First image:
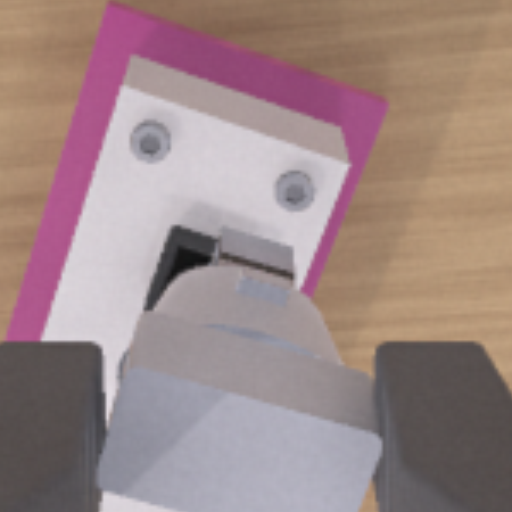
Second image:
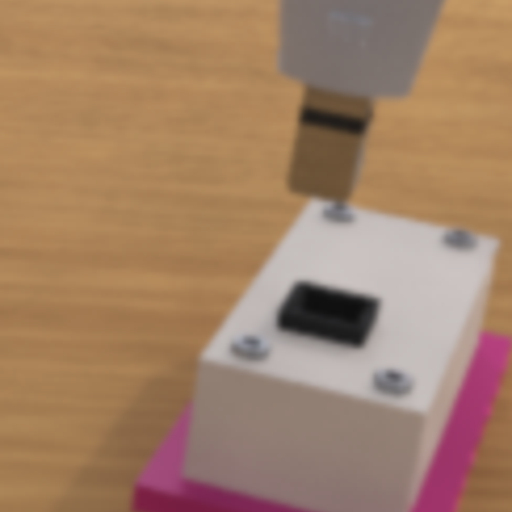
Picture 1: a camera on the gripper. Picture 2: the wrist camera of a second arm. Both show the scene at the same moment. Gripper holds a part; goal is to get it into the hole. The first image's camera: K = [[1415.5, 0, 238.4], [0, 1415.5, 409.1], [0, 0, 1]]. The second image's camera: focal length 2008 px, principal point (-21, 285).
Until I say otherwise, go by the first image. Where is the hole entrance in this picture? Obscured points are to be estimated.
(201, 288)
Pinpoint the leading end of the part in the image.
(247, 266)
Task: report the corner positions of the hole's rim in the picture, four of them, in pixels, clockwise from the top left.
(179, 246), (245, 268), (222, 328), (157, 307)
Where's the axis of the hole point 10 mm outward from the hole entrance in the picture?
(199, 317)
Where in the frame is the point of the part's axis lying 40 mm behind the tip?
(239, 420)
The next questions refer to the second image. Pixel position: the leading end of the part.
(321, 190)
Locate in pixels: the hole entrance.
(330, 304)
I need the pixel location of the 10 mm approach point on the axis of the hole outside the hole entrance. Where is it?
(342, 238)
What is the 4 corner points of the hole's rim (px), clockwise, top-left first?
(306, 286), (368, 300), (355, 323), (291, 308)
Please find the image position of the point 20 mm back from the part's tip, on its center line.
(350, 44)
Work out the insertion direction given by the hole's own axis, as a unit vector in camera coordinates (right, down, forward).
[-0.09, 0.91, 0.40]
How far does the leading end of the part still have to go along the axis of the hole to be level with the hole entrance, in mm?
20.6 mm
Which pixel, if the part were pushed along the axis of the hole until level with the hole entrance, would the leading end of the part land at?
(297, 332)
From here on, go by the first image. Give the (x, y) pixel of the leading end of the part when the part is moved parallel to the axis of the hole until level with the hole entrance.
(246, 210)
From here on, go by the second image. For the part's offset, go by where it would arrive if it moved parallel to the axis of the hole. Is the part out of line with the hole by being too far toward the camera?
Yes
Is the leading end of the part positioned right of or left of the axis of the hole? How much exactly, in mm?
Left, 3.8 mm
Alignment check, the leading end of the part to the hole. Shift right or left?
Right
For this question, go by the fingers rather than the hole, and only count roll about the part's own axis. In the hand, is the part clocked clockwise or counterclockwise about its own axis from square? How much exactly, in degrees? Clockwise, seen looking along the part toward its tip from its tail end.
Clockwise, 17°
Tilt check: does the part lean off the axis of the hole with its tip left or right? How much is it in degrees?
Left, 1°
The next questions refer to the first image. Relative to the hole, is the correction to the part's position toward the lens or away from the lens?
Away from the lens
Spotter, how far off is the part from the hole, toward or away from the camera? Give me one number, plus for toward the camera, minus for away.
+10.8 mm
